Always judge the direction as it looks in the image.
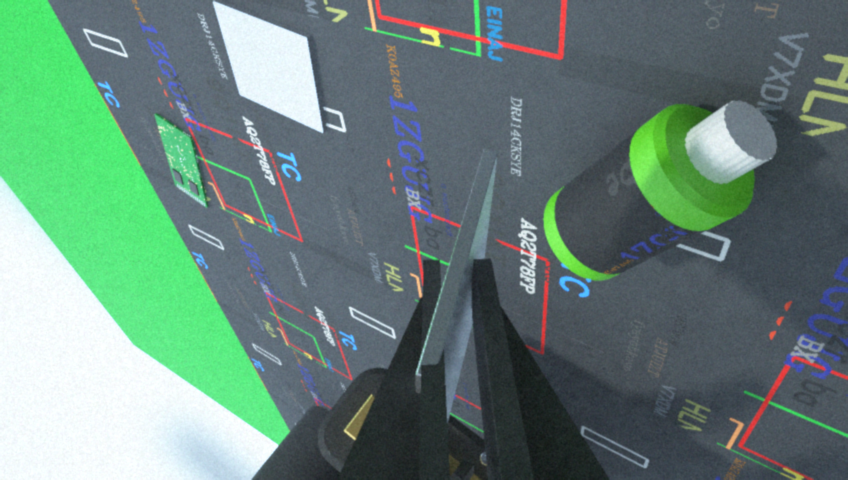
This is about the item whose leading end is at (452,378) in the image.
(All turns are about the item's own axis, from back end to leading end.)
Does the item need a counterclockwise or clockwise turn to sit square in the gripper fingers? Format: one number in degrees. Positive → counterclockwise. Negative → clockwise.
15
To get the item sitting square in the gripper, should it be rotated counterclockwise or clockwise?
counterclockwise
